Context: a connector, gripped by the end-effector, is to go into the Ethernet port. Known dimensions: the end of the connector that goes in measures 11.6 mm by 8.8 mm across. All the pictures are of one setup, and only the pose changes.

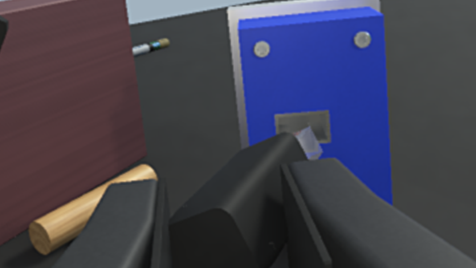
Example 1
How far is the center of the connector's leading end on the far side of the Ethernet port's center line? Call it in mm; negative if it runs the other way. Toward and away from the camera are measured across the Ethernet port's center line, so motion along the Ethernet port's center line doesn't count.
1.1
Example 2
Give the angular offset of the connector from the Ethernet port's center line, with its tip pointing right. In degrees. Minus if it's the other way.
20
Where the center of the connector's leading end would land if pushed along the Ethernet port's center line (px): (293, 134)
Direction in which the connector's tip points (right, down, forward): [0.43, -0.21, 0.88]

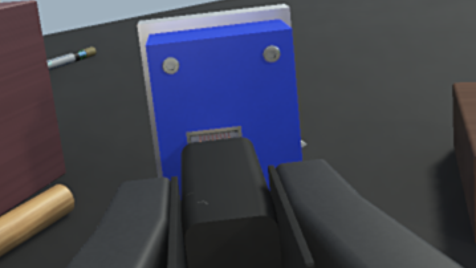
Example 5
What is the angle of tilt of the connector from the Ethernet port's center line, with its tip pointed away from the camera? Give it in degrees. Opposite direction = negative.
0
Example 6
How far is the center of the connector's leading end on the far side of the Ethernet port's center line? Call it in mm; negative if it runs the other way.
0.0
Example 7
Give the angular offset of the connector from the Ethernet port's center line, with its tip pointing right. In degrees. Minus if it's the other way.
0
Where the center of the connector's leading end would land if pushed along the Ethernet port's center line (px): (215, 145)
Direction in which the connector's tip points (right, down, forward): [-0.02, -0.21, 0.98]

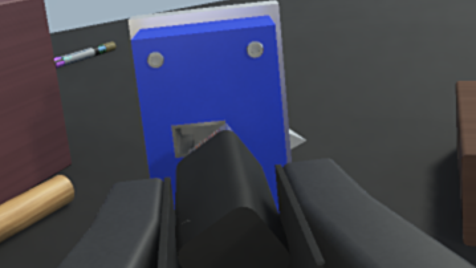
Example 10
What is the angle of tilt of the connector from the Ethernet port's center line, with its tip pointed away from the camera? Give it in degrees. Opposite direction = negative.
0
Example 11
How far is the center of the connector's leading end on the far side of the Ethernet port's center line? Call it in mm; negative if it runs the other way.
0.6
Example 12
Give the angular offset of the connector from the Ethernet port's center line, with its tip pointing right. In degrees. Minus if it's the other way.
-3
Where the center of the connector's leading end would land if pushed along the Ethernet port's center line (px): (215, 142)
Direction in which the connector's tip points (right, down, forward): [-0.02, -0.21, 0.98]
